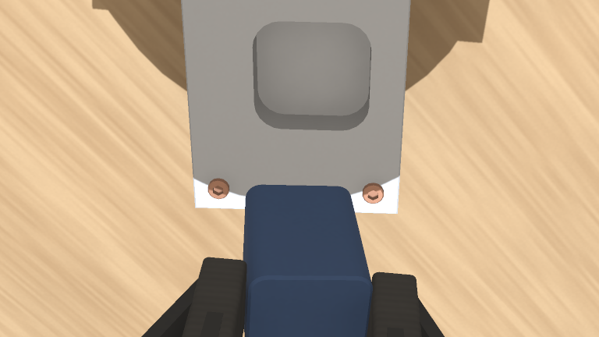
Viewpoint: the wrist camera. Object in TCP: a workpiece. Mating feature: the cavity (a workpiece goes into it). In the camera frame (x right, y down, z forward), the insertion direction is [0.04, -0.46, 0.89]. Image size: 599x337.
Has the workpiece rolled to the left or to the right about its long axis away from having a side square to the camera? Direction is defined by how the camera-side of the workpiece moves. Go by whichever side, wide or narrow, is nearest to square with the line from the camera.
right
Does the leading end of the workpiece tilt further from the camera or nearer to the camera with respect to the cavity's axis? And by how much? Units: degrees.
further, 1°
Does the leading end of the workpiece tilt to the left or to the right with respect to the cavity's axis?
left
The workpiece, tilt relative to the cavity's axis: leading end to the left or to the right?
left
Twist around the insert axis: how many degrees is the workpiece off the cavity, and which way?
4°, clockwise
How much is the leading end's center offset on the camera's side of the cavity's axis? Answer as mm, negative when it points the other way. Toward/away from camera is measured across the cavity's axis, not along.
-8.3
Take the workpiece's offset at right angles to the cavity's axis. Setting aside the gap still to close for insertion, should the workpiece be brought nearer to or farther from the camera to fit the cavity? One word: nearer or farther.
nearer
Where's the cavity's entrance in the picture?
(311,77)
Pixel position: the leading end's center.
(296,228)
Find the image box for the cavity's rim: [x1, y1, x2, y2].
[251, 20, 372, 131]
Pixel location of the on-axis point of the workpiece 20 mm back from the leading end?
(305,308)
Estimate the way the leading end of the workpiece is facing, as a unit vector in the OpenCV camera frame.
[-0.10, -0.46, 0.88]
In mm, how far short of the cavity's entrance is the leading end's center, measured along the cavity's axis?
41.5 mm
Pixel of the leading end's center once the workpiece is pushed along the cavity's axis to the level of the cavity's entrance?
(309,115)
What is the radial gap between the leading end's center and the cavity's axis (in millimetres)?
8.3 mm
